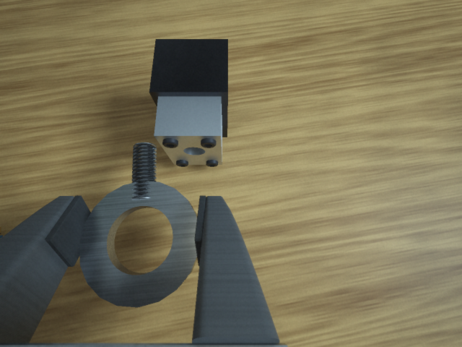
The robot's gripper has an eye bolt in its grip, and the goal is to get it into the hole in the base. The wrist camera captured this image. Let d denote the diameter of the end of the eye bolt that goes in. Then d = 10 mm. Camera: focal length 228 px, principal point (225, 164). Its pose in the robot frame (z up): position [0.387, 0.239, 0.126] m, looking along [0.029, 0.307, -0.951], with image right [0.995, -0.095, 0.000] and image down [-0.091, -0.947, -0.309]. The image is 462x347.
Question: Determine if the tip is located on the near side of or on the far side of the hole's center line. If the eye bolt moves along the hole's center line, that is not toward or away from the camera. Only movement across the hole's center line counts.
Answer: Near side
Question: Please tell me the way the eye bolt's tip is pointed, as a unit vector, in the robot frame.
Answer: [0.01, 1.00, 0.00]
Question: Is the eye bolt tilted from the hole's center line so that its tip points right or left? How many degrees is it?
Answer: Left, 4.8°
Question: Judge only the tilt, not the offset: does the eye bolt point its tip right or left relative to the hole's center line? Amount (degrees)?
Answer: Left, 4.8°
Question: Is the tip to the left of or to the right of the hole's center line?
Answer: Left
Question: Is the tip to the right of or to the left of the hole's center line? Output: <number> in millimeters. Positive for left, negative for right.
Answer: 22.0
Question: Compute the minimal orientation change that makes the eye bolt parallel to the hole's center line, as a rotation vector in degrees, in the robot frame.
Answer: [0, 0, -5]
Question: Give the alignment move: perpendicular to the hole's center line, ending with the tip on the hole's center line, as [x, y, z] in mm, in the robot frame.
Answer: [20.0, -1.9, -10.1]
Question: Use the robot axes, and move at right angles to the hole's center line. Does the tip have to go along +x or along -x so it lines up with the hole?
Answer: +x
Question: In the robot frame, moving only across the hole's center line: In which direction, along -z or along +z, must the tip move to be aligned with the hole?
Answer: -z
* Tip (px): (145, 146)
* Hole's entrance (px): (194, 151)
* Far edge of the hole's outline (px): (193, 155)
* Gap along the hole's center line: 1.6 mm
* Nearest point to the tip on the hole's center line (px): (194, 154)
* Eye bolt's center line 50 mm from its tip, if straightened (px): (130, 272)
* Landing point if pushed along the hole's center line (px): (145, 142)
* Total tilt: 5.0°
